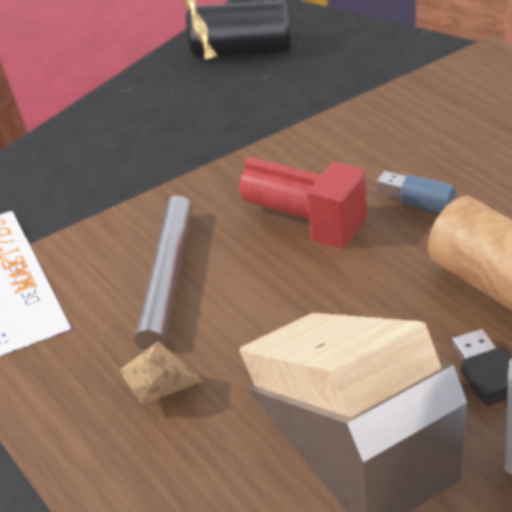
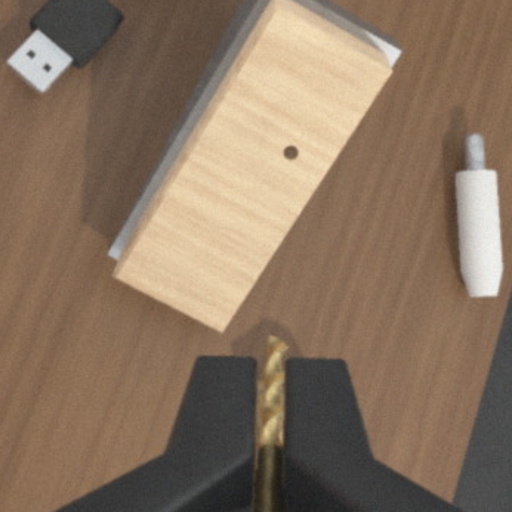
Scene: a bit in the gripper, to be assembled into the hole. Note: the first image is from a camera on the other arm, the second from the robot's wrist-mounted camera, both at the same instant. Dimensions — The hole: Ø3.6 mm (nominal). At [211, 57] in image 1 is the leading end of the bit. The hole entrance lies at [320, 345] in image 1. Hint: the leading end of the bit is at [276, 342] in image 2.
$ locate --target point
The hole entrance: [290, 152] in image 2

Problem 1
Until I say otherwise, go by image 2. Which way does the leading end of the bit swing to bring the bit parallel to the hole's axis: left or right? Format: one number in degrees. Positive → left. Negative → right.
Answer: +1
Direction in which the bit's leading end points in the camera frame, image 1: [0.32, 0.90, 0.30]
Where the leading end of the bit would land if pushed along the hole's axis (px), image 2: [279, 150]
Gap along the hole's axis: 84 mm
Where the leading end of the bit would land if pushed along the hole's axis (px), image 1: [326, 341]

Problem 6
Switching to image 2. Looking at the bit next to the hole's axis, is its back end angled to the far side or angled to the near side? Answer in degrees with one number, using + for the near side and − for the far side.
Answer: +1

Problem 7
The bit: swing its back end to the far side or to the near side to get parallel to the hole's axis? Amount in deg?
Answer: Far side, 1°
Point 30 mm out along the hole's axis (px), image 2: [291, 204]

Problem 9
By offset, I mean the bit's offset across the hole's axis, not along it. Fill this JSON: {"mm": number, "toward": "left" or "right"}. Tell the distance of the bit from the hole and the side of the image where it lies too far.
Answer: {"mm": 3, "toward": "left"}

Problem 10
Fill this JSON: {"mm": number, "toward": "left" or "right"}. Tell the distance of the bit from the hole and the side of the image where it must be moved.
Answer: {"mm": 3, "toward": "right"}

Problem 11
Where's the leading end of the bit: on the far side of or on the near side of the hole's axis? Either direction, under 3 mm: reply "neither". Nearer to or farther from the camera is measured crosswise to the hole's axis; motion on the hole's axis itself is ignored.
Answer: neither

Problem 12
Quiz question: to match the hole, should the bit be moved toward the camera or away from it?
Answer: Away from it
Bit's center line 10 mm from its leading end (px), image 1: [196, 18]
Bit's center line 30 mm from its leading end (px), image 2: [270, 463]
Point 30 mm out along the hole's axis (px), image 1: [281, 250]
